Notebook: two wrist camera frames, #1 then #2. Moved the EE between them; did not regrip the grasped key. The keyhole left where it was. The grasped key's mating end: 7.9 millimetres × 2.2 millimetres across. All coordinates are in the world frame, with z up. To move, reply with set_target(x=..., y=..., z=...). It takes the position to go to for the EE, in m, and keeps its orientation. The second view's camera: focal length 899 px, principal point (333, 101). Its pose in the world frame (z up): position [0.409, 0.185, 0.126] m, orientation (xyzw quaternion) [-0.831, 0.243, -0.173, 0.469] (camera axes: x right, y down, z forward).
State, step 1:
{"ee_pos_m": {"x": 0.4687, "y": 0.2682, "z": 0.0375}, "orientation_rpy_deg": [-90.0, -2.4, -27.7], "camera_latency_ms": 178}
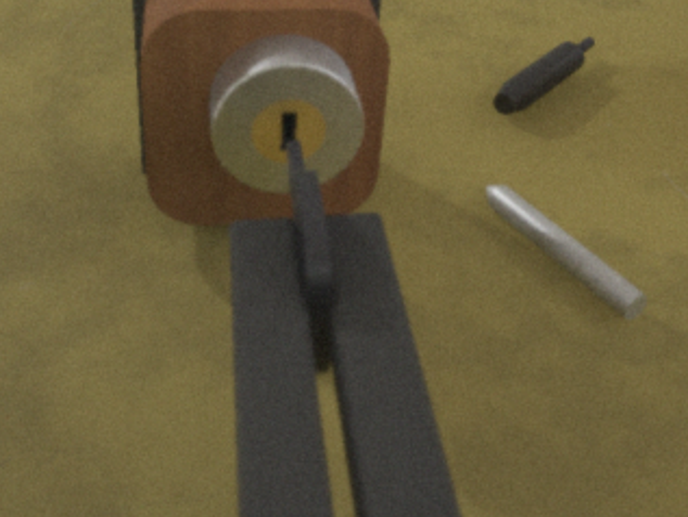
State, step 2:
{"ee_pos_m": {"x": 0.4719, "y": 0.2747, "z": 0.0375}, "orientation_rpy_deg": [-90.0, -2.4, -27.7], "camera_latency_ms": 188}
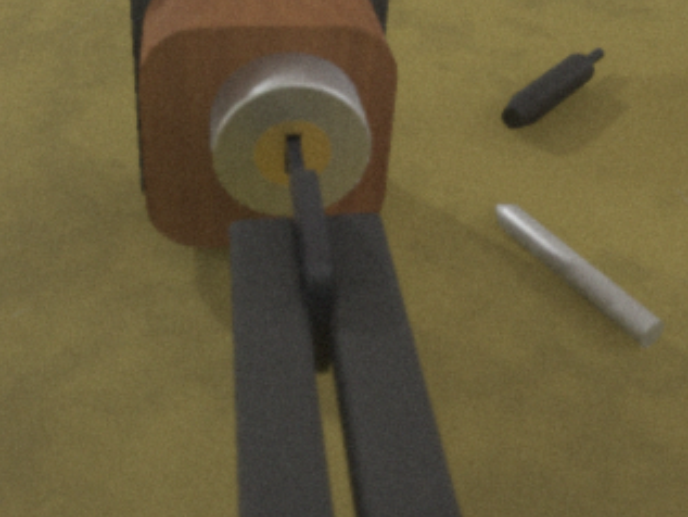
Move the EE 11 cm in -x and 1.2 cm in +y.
set_target(x=0.3619, y=0.2867, z=0.0375)
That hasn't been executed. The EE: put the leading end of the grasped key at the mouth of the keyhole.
set_target(x=0.4720, y=0.2748, z=0.0367)
